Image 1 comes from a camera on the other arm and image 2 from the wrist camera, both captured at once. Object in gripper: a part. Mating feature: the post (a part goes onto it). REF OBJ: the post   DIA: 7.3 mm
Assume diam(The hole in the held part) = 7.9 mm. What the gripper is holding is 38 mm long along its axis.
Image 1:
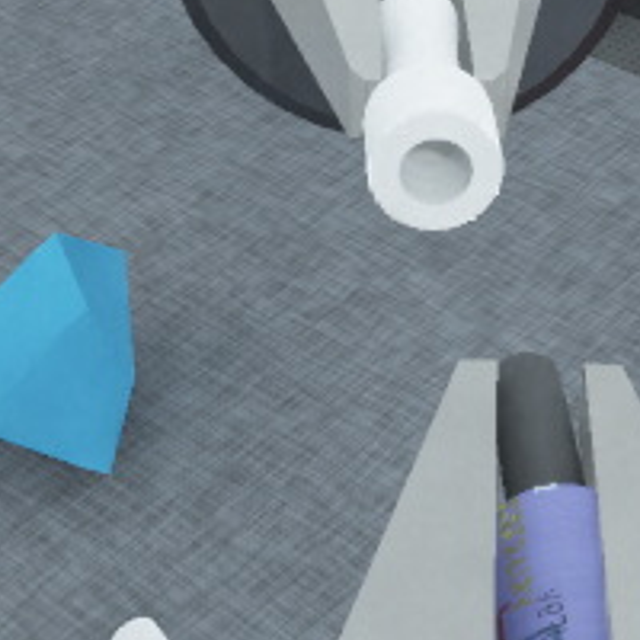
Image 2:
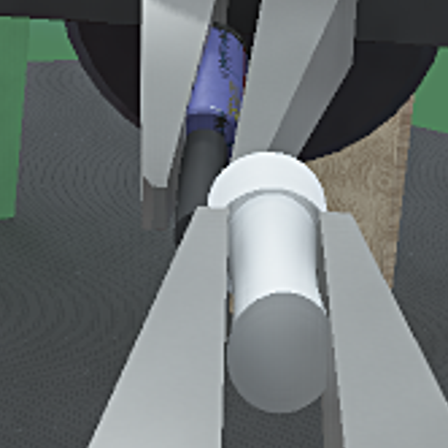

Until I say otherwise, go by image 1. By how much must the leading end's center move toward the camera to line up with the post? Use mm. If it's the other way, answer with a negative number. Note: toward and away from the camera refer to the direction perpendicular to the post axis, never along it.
-16
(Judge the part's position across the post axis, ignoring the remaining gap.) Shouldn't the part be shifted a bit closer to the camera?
No
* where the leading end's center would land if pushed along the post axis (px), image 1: (446, 251)
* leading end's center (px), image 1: (436, 172)
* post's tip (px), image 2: (199, 235)
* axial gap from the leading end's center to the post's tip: 20 mm
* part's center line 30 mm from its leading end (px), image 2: (278, 317)
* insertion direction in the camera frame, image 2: [-0.01, -0.36, 0.93]
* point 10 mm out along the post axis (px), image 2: (198, 271)
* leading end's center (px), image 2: (266, 207)
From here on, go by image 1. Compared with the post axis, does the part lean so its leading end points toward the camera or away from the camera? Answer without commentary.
away
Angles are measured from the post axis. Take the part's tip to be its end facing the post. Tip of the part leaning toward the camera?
No
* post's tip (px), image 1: (524, 384)
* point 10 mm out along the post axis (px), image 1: (515, 337)
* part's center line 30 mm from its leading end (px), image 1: (419, 58)
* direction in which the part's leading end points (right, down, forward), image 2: [-0.03, -0.28, 0.96]
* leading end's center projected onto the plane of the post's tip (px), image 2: (263, 141)
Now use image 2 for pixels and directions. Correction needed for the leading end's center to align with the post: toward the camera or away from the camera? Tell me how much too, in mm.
away, 14 mm
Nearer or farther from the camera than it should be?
nearer
